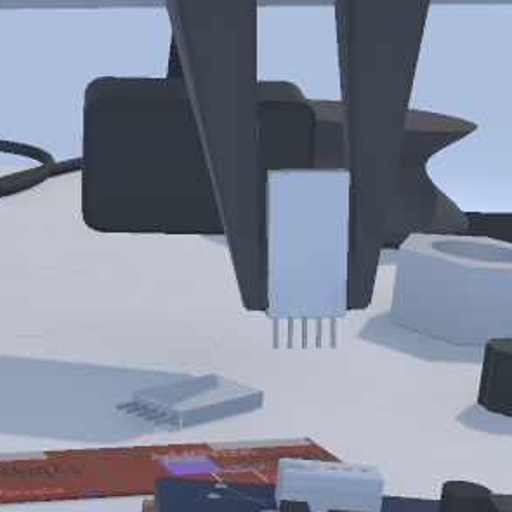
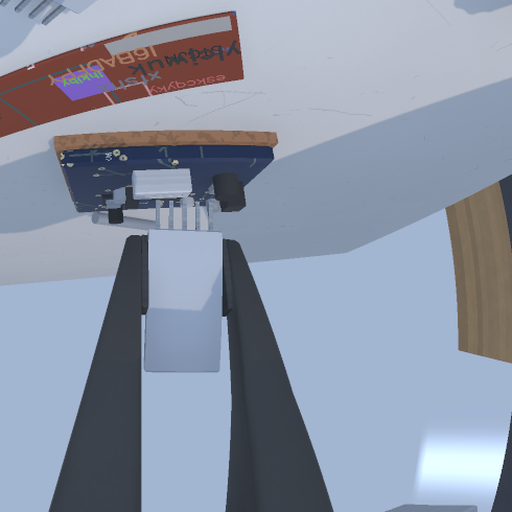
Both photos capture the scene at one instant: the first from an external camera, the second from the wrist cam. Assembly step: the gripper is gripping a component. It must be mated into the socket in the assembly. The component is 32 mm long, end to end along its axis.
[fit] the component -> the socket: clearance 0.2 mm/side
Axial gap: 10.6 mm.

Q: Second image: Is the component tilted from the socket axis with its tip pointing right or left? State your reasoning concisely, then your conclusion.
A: Tip at [184, 201]
30 mm back along its center line: [181, 361]
If it were straight, that would be at [196, 360]
The difference has a component of 15.4 px left
At about 5.41 px/mm, that's 15.4 / 5.41 = 2.8 mm
Its rear end leans asin(2.8 / 30) = 5° that way, so its tip points right
So: right
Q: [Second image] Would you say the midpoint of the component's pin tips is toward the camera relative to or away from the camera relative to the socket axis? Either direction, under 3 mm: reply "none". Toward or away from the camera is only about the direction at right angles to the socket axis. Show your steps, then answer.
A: The second image: tip at [184, 201], socket at [162, 195]
The first image: tip at [304, 347], socket at [331, 467]
Let g be the gap along the axis, d the offset away from the second image's camera, and s the offset to the right in the second image
s ≈ 4.8 mm
In the second image it looks 1.5 mm out along the axis: 0.96 g + 0.28 d - 0.01 s = 1.5
In the first image it looks 20.0 mm out along the axis: 0.94 g - 0.31 d + 0.13 s = 20.0
Solving: g = 10.5 mm, d = -30.6 mm
So: toward
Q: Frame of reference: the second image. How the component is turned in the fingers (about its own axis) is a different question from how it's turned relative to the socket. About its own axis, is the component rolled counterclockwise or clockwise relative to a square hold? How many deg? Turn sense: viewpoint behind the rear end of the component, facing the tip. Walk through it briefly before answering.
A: Across its tip, its midline runs from [155, 200] to [212, 203]
Square in the fingers, that would run from [156, 200] to [211, 203]
So it's rolled about 2° counterclockwise
So: 2 degrees counterclockwise
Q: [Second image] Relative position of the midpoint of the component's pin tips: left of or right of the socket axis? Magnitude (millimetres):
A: 4.8 mm right
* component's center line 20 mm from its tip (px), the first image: [306, 237]
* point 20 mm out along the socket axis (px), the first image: [347, 346]
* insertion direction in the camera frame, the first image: [-0.09, 0.97, 0.21]
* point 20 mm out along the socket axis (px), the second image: [168, 267]
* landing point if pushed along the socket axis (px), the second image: [178, 150]
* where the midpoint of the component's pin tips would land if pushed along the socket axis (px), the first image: [297, 404]
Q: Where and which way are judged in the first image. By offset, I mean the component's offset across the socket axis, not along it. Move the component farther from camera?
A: No
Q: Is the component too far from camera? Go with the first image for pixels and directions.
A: Yes
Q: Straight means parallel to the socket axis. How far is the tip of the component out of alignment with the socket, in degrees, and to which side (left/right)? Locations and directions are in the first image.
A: 6 degrees, right
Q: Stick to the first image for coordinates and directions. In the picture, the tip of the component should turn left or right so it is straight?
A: left
